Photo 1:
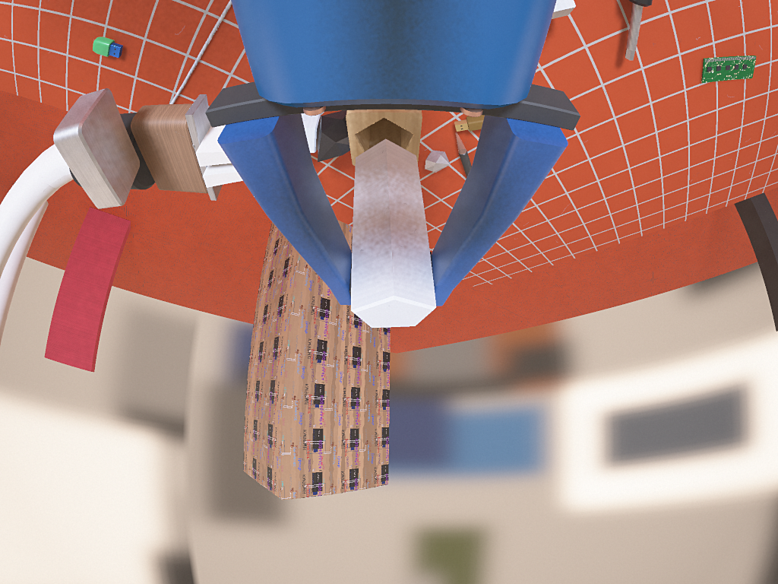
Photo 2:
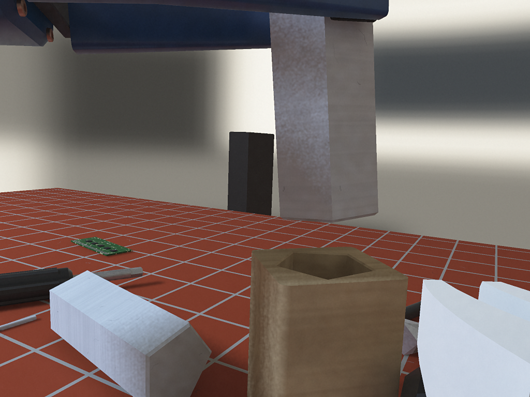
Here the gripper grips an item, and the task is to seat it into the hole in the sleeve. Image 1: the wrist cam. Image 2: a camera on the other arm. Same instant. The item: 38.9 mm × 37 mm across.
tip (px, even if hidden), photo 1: (386, 162)
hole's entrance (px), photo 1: (384, 141)
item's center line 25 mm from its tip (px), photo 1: (387, 188)
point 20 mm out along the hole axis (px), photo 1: (383, 160)
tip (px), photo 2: (327, 215)
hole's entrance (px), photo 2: (323, 262)
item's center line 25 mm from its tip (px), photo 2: (325, 154)
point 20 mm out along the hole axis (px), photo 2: (325, 215)
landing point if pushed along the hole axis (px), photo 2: (324, 261)
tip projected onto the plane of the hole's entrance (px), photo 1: (386, 142)
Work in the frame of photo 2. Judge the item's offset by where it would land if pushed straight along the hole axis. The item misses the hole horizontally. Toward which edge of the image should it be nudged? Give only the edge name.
left
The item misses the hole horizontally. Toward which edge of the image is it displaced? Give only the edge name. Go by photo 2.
right
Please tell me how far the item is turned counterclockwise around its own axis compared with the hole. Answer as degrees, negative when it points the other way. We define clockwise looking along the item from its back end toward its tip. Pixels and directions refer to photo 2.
0
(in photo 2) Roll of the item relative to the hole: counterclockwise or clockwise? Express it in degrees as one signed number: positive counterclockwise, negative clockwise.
0
